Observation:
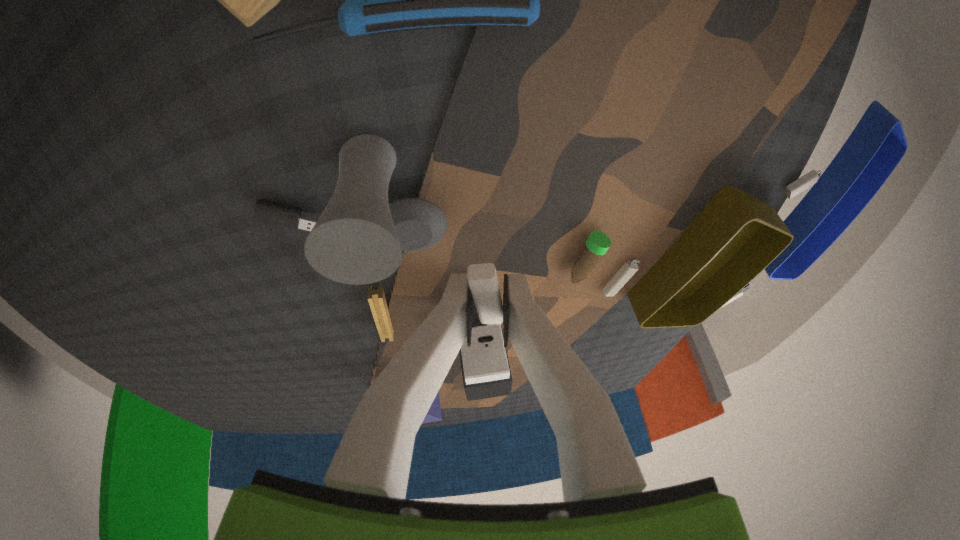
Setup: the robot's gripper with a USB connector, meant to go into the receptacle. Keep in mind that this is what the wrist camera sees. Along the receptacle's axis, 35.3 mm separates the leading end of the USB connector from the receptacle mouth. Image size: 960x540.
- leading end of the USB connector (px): [493, 323]
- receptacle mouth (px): [485, 339]
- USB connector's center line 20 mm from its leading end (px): [489, 303]
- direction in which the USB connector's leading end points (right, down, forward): [0.15, 0.59, 0.79]
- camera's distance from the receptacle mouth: 21.7 cm
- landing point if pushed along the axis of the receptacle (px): [494, 350]
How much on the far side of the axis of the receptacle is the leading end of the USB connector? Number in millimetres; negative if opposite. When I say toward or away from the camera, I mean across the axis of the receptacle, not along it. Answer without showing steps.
-8.1
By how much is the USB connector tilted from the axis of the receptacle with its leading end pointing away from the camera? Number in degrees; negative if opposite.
+1
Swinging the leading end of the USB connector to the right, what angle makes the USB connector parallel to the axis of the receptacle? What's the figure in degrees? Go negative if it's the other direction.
-6
